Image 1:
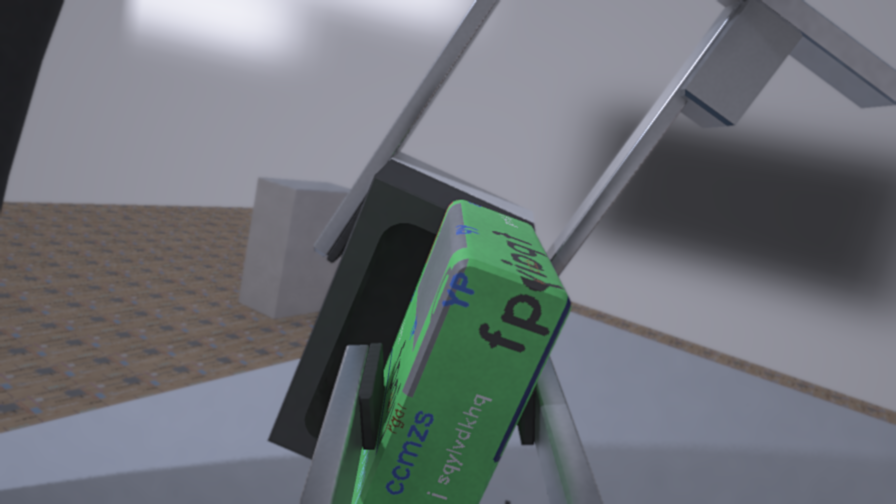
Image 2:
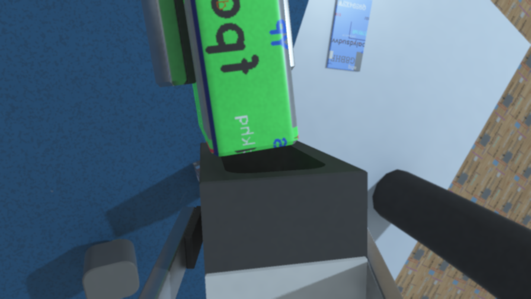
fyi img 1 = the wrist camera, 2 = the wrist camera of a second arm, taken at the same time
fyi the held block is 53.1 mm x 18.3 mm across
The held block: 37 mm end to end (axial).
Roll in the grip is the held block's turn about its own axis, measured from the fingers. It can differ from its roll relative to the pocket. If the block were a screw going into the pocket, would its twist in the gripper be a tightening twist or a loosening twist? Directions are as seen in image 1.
It would be a tightening twist of 22 degrees.
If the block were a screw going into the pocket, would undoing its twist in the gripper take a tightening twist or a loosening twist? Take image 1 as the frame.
It would take a loosening twist of 22 degrees.
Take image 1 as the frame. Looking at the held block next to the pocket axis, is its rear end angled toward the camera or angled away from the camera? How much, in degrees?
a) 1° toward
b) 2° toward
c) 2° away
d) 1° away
b
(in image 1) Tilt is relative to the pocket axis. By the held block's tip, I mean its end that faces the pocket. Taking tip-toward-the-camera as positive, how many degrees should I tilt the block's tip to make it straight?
2 degrees
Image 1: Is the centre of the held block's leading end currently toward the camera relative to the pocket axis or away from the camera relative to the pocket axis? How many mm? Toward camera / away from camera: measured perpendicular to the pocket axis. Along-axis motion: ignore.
toward, 13.9 mm
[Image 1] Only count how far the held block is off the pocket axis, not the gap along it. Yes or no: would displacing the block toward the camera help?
No
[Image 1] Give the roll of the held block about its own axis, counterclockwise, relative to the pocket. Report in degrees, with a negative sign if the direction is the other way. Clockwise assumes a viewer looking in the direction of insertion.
3
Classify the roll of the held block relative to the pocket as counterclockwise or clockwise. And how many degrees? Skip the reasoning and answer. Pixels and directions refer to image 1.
counterclockwise, 3°
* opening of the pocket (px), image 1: (391, 352)
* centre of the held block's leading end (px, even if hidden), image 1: (447, 327)
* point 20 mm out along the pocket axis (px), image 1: (373, 399)
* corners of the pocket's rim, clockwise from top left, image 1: (390, 213), (498, 262), (393, 473), (297, 432)
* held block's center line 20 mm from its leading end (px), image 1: (449, 375)
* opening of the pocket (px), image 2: (260, 152)
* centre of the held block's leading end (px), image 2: (238, 133)
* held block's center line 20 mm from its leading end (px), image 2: (227, 55)
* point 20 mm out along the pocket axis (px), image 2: (258, 87)
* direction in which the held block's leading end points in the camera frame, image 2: [0.12, 0.97, 0.20]
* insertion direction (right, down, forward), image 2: [0.04, 0.99, 0.14]
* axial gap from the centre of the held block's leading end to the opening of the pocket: 7.9 mm
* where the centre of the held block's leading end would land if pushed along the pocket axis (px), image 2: (239, 162)
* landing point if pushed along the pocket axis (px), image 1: (451, 312)
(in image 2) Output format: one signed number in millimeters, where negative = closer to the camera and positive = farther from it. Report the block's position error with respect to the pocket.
-15.9
